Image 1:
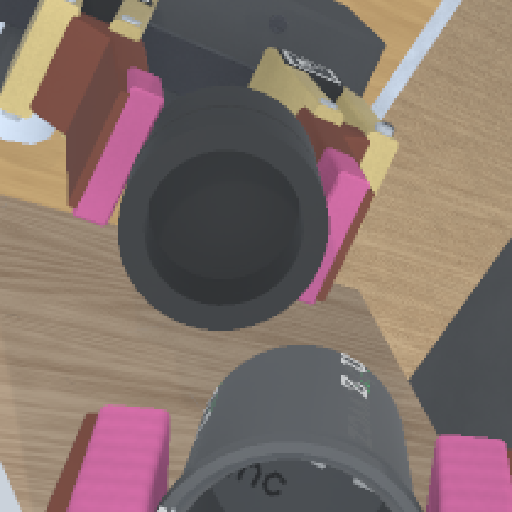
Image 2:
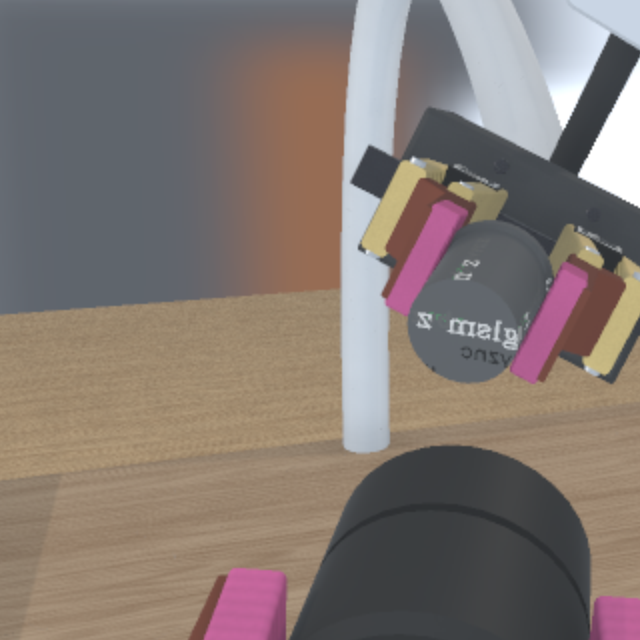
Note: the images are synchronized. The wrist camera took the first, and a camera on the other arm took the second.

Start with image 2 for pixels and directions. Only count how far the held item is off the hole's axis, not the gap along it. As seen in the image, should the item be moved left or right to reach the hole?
Right

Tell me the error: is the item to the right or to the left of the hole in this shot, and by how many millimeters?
To the left, 9.7 millimeters

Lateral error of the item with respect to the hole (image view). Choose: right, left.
Left

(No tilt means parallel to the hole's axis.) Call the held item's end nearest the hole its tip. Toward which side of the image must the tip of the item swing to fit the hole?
Right

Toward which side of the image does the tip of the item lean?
Left

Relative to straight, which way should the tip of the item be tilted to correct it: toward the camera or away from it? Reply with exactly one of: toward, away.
toward

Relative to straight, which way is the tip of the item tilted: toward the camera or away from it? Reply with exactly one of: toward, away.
away
